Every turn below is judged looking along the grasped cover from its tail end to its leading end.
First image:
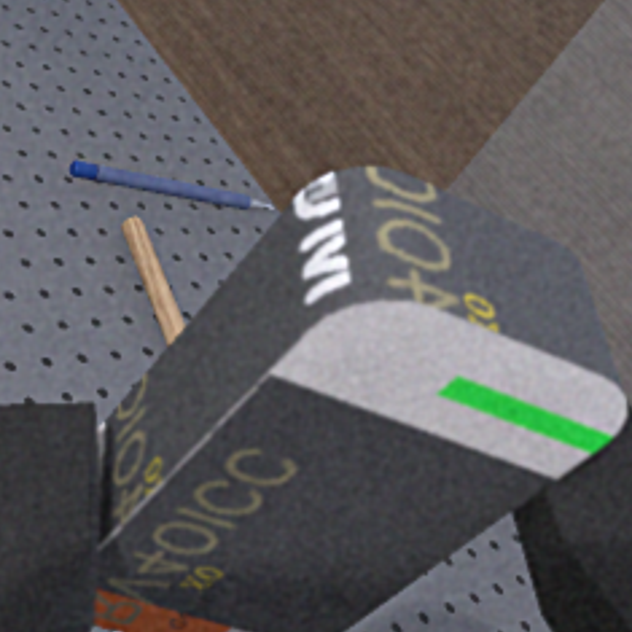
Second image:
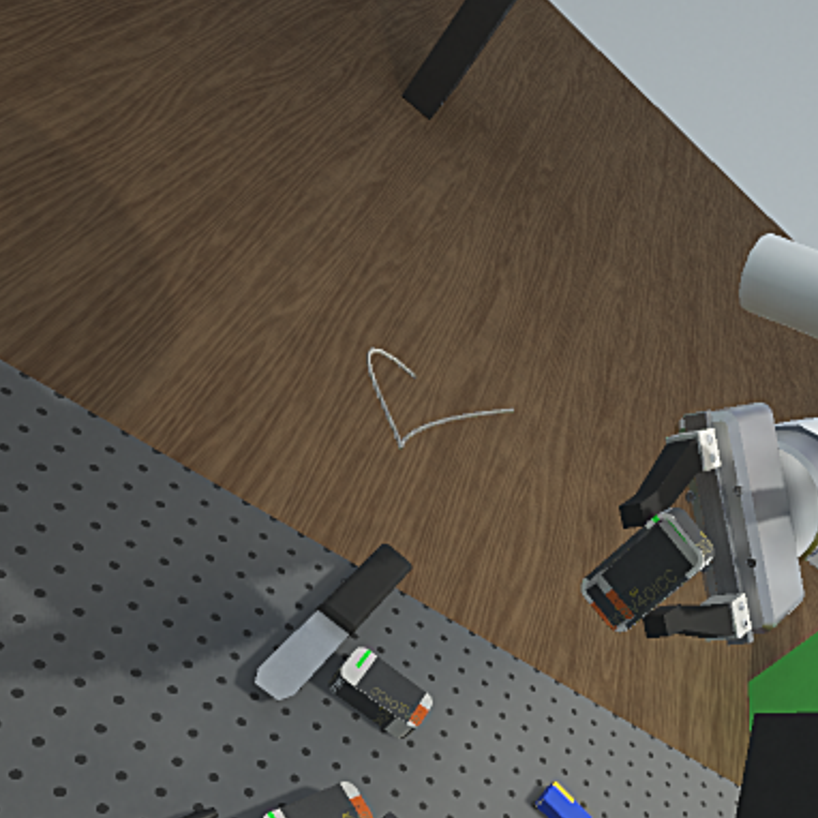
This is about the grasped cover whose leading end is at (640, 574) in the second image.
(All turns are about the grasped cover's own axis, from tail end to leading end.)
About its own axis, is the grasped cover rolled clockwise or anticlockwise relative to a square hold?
Clockwise
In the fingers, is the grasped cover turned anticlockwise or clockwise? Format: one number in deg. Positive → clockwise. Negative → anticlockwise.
30
